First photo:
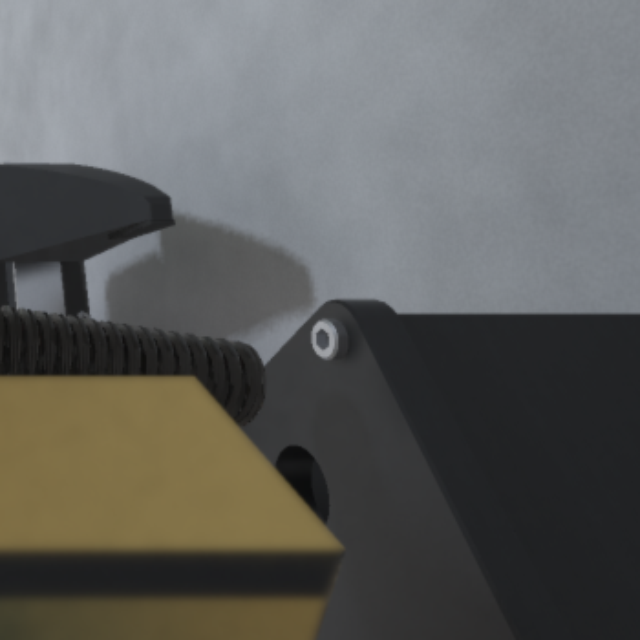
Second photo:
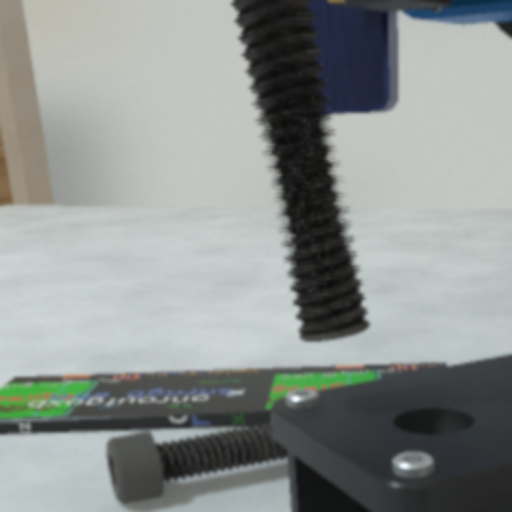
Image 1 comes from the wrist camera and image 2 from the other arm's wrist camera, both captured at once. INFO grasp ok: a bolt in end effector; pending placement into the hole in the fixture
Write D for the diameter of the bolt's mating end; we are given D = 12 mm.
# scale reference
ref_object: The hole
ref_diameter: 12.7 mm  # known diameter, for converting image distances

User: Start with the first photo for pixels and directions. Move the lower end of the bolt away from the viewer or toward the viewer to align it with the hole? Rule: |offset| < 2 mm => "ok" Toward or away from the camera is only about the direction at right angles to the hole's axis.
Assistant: Away

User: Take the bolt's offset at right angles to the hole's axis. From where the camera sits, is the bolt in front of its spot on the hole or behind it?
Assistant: in front

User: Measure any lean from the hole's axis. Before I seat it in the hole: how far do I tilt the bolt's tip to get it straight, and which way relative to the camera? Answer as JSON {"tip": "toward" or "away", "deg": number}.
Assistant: {"tip": "toward", "deg": 4}

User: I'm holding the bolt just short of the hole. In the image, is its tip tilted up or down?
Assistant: Down

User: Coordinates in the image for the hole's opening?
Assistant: (300, 490)

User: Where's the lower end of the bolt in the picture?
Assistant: (241, 385)

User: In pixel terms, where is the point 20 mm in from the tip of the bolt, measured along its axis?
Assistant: (98, 363)

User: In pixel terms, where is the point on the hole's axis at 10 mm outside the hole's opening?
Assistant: (230, 490)

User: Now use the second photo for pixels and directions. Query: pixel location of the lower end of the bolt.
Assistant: (335, 333)

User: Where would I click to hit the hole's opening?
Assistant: (433, 420)

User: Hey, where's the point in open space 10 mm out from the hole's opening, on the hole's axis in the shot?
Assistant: (433, 358)

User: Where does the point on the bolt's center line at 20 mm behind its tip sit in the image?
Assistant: (311, 206)

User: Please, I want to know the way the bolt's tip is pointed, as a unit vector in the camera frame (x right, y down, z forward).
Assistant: [0.18, 0.93, 0.31]

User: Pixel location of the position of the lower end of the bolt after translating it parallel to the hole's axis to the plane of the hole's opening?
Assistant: (338, 405)

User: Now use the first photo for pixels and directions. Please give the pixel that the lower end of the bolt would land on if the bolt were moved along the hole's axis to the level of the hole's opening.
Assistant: (330, 385)

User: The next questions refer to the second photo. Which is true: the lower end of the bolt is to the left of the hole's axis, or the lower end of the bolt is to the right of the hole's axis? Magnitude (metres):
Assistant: Left, 0.0152 m

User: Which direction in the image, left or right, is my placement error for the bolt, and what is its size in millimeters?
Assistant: Left, 15.2 mm
